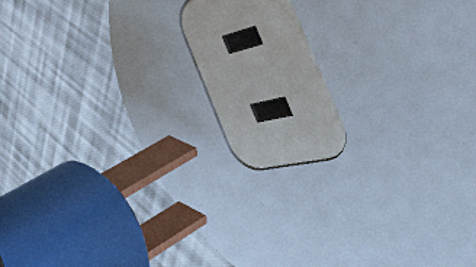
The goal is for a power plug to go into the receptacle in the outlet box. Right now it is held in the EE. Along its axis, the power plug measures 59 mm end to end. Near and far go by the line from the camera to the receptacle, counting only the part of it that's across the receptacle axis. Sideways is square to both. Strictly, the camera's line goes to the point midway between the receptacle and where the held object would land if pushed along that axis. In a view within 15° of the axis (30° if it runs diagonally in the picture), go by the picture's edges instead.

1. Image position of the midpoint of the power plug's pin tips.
(189,177)
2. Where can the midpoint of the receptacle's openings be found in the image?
(256,74)
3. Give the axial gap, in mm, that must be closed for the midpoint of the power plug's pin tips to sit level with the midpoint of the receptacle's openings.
16.9 mm
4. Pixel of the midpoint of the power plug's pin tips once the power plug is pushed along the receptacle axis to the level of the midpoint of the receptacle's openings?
(252,144)
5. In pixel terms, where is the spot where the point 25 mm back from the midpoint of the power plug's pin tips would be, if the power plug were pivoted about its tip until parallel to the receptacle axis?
(80,236)
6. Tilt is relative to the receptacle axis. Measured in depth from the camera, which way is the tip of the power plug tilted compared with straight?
Toward the camera
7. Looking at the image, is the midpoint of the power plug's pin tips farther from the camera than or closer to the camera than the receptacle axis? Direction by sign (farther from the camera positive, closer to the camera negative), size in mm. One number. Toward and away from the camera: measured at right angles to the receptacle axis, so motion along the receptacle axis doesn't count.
9.1
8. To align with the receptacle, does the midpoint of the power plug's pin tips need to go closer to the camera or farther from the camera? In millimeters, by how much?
Closer, 9.1 mm
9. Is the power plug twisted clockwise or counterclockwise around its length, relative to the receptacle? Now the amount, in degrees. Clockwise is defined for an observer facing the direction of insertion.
Clockwise, 26 deg
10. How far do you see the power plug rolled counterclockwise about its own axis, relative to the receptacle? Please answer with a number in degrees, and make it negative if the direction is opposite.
-26
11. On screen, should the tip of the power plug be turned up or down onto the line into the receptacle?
down
